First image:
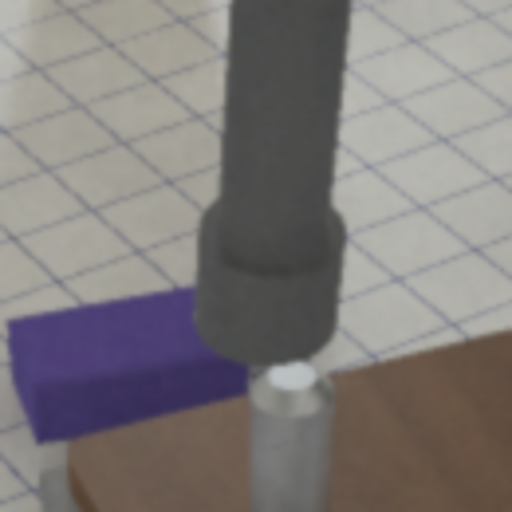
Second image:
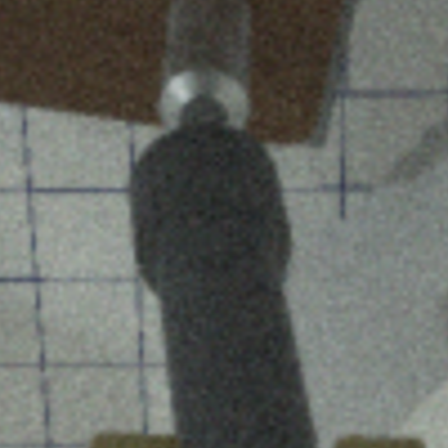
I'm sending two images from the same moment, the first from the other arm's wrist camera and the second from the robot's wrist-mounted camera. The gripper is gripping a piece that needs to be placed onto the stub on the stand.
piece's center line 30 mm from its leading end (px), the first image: (285,65)
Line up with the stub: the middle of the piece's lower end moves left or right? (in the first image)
right
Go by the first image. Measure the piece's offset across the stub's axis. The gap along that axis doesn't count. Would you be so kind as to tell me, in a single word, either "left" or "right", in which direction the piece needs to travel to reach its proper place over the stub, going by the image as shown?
right
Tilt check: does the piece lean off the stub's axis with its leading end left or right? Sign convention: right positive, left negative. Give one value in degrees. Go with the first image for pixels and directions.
-3
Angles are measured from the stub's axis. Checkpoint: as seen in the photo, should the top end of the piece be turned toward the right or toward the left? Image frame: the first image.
left
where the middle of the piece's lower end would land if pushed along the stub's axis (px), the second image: (205,149)
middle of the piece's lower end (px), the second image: (203,188)
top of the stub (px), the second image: (203,117)
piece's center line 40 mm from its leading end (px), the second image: (242,424)
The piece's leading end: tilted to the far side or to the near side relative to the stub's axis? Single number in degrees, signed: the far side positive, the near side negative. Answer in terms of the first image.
5
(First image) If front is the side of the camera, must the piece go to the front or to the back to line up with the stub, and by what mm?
To the back, 2.1 mm.
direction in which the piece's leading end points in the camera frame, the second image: [-0.08, -0.50, 0.86]
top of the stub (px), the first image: (292,375)
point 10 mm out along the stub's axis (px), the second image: (200,164)
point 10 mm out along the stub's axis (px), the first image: (294,294)
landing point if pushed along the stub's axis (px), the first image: (264,387)
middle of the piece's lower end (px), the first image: (265,321)
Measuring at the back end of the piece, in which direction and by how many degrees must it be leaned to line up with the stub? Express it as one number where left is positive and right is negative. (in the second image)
+6°
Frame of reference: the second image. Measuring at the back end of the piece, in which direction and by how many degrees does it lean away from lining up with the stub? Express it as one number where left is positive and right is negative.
-6°
